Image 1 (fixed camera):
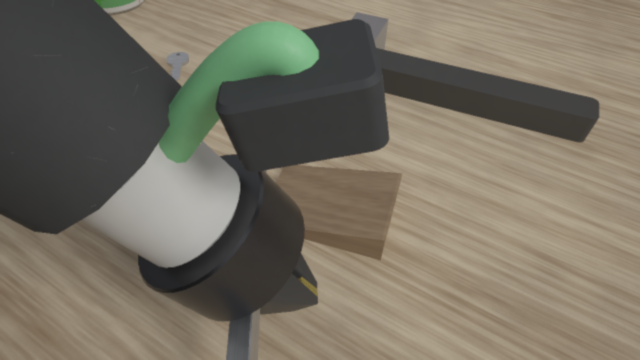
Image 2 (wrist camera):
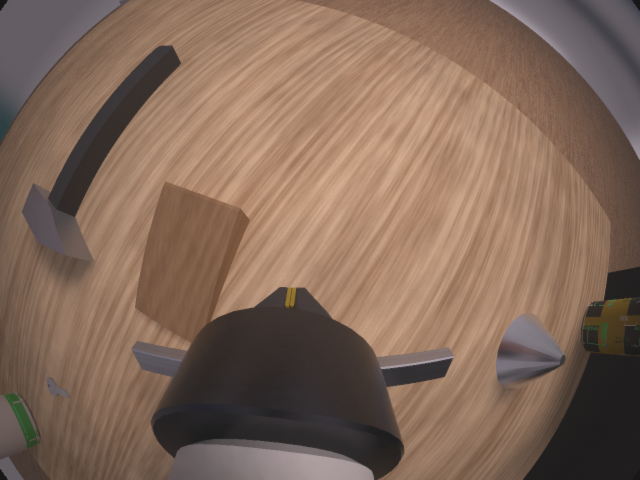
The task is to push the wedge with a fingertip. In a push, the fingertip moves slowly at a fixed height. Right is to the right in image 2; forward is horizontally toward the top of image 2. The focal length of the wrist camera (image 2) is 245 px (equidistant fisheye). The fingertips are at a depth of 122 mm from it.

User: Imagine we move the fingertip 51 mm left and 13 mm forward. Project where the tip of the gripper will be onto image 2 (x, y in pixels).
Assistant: [201, 272]

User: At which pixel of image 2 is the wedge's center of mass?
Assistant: [187, 249]

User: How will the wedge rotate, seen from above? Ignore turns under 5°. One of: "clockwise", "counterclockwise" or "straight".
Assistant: clockwise

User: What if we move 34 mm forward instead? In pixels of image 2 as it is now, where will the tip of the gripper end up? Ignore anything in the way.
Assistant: [293, 234]

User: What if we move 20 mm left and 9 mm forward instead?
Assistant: [255, 282]

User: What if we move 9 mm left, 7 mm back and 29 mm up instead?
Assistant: [264, 318]

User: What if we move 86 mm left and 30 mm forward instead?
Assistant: [155, 241]
